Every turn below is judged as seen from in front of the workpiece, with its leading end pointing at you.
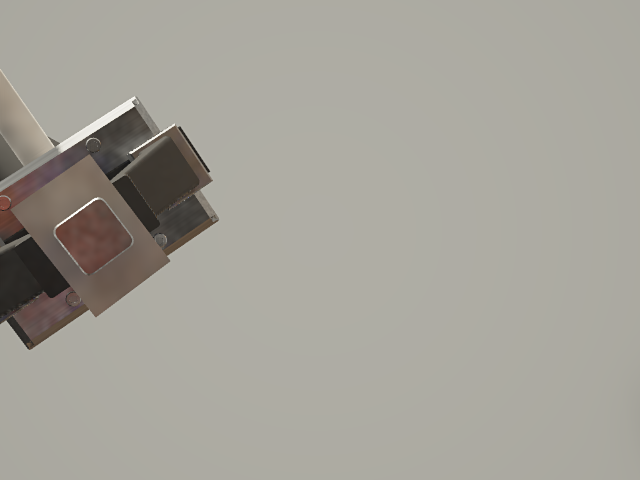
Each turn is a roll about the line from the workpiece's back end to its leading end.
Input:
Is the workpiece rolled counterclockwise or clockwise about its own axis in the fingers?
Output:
counterclockwise
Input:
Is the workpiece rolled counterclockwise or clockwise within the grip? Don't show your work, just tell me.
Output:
counterclockwise
